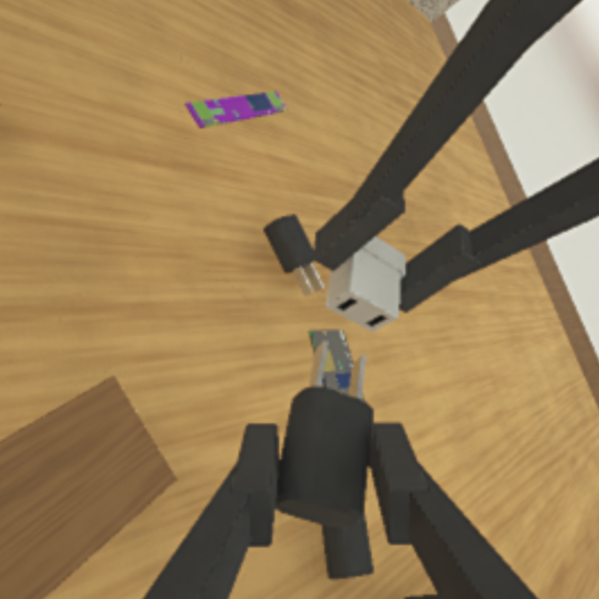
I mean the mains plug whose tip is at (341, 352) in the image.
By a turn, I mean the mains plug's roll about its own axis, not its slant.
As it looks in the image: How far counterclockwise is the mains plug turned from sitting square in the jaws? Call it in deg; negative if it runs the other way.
-23
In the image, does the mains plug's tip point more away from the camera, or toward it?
Away
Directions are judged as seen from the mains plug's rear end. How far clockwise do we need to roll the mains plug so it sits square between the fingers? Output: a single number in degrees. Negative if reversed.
-23
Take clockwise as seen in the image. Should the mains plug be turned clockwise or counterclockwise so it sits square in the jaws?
Counterclockwise
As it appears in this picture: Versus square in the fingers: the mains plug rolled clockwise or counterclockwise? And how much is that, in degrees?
23° clockwise
